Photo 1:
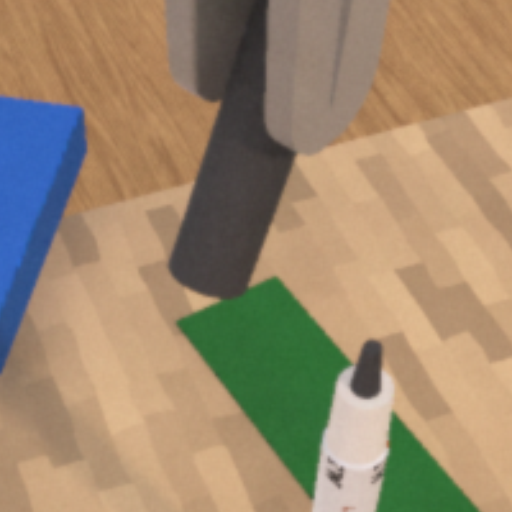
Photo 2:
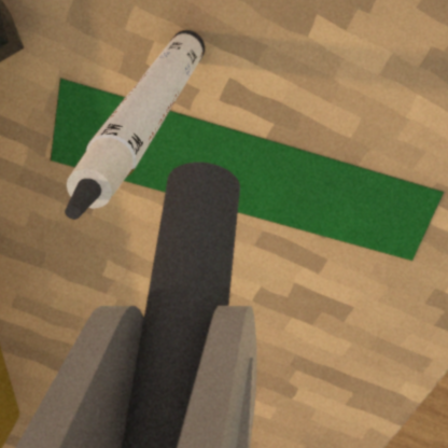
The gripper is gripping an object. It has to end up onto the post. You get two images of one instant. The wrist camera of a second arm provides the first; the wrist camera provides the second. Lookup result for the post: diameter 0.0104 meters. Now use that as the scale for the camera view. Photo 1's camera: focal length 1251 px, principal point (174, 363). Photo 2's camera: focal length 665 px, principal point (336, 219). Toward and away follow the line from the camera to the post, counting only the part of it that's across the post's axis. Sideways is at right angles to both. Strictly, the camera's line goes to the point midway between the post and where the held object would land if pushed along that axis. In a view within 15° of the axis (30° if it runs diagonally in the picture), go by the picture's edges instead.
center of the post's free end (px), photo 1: (372, 347)
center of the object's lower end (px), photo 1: (207, 278)
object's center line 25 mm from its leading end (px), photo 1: (255, 138)
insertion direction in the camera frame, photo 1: [0.01, 0.62, 0.78]
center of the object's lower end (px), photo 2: (204, 183)
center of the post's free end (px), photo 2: (72, 212)
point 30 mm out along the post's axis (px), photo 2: (8, 304)
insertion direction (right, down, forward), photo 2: [0.00, -0.50, 0.87]
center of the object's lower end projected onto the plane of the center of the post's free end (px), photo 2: (207, 176)
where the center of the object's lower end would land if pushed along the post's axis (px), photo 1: (207, 290)
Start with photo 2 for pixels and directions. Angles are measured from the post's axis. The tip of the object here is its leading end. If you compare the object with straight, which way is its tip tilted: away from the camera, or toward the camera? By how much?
Toward the camera, 23 degrees
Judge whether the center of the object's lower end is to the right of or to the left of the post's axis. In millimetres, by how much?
right, 19.0 mm
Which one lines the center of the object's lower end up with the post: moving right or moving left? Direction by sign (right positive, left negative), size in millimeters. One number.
-19.0
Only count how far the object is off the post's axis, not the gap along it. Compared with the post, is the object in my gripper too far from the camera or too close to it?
It's too close to the camera.
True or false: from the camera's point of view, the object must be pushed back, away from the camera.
True
